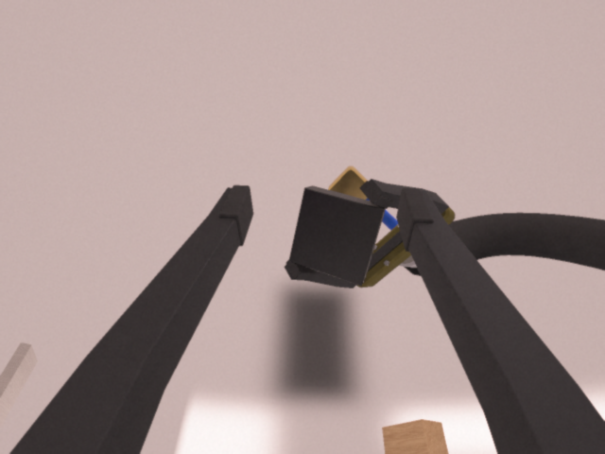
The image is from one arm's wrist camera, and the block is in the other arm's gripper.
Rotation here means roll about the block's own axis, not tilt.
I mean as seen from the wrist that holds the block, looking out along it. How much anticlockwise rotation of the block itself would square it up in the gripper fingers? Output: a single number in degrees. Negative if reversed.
30
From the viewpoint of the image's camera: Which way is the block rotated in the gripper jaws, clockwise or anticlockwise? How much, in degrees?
30° anticlockwise
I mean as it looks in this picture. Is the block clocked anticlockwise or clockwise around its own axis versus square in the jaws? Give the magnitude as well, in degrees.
30° anticlockwise
